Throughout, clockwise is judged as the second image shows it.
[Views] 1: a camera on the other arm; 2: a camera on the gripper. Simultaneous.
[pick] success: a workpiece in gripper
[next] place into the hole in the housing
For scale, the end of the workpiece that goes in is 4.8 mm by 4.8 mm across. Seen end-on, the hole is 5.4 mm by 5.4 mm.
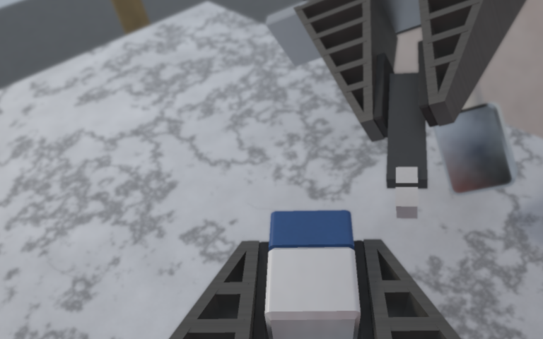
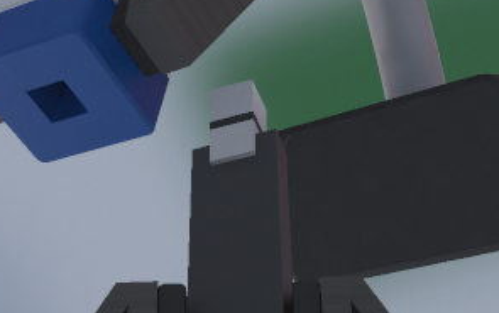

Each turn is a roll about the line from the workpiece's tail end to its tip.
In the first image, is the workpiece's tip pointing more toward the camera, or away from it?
toward
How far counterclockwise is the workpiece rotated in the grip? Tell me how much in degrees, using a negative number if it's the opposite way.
+18.4
